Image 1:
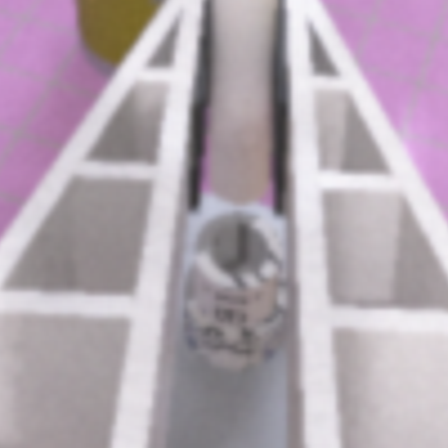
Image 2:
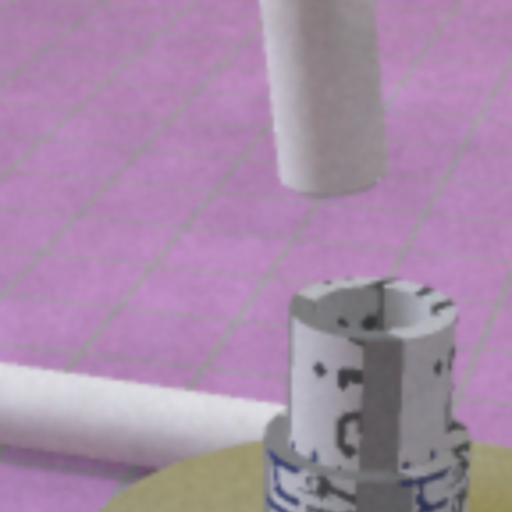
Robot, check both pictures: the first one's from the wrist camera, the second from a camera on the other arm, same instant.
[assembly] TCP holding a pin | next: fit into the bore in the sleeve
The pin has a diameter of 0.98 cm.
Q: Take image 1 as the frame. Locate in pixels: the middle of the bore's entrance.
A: [238, 248]
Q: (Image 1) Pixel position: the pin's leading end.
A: [239, 187]
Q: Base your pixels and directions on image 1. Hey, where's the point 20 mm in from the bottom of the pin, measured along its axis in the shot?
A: [241, 99]
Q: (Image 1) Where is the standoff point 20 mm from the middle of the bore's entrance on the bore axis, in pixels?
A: [242, 179]
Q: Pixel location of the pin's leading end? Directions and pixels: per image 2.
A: [335, 182]
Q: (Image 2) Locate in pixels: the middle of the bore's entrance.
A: [372, 307]
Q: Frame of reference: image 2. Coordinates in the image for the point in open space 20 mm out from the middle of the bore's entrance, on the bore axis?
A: [380, 99]
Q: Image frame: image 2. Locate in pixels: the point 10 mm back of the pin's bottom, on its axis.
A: [324, 76]
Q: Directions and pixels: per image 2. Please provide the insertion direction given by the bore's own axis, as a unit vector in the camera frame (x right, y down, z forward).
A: [-0.04, 0.93, 0.37]
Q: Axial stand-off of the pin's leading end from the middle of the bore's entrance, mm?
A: 12.4 mm
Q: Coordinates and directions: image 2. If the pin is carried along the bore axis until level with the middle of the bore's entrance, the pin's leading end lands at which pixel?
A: [331, 309]
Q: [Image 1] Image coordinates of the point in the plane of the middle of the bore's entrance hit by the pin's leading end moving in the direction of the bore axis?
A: [237, 229]
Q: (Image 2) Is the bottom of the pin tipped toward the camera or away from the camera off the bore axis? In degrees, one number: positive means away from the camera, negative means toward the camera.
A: 2
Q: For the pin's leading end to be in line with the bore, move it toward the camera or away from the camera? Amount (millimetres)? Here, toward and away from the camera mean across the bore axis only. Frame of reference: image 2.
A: 0.9 mm away
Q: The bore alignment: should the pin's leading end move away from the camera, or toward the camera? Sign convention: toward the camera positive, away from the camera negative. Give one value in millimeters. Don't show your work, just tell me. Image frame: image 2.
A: -0.9
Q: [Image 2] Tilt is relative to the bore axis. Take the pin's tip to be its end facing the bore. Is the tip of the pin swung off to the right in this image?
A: Yes.
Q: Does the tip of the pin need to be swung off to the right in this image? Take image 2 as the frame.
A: No.
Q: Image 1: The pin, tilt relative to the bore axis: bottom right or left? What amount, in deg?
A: 1 degree right
